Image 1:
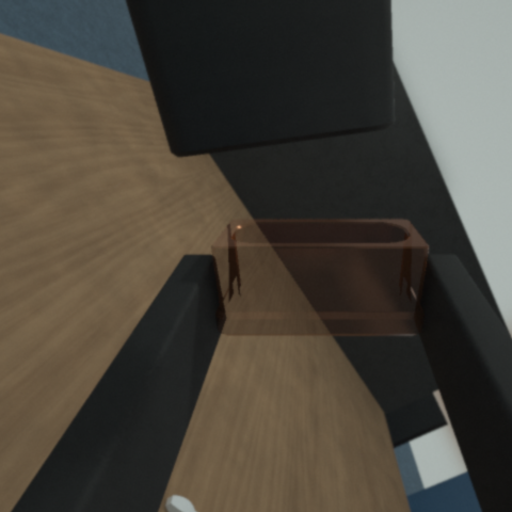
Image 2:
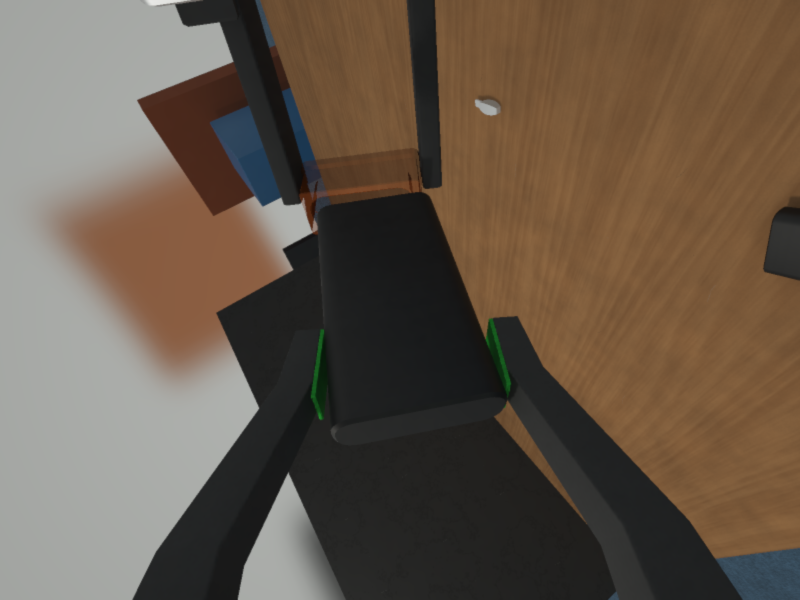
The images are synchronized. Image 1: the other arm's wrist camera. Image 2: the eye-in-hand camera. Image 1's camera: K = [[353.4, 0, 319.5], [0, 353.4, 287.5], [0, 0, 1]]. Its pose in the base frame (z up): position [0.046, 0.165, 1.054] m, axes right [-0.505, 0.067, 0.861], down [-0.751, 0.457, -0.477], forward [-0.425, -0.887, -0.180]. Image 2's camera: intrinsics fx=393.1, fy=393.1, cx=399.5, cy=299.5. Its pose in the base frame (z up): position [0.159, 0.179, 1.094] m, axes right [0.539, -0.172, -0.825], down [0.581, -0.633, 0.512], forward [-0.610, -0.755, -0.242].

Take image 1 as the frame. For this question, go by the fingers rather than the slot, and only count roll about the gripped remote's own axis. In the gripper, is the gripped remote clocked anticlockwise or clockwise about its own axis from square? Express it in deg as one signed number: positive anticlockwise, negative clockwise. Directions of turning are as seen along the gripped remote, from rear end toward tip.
0.0
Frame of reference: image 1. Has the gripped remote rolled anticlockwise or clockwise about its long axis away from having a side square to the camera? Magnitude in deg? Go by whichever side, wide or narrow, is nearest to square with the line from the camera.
clockwise, 9.2°
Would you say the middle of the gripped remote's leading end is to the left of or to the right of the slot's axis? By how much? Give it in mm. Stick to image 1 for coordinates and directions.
left, 8.1 mm
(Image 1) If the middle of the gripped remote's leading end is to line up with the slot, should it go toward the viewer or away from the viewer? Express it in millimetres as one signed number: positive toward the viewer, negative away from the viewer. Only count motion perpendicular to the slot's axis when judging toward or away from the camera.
-14.0
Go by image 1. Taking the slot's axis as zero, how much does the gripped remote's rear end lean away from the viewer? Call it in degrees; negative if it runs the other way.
1.1
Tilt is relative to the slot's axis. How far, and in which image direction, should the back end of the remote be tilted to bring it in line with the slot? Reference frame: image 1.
7.3° to the right
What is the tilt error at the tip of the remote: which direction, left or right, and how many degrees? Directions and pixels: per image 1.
Right, 7.3°
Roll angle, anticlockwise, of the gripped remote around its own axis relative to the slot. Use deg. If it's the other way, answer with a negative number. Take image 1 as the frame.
-3.1
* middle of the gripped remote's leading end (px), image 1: (282, 141)
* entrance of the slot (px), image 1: (320, 231)
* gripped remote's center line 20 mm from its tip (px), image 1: (262, 19)
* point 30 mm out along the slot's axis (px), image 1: (320, 104)
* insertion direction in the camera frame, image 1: [0.00, 0.89, 0.46]
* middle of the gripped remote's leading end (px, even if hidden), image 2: (375, 213)
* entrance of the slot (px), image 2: (363, 209)
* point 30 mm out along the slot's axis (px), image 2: (362, 254)
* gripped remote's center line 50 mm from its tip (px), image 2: (397, 314)
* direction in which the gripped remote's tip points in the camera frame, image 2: [-0.18, -0.75, 0.64]
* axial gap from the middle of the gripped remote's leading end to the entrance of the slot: 23.4 mm
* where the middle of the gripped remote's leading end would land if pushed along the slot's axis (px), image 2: (374, 179)
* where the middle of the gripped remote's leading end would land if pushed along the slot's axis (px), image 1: (287, 251)
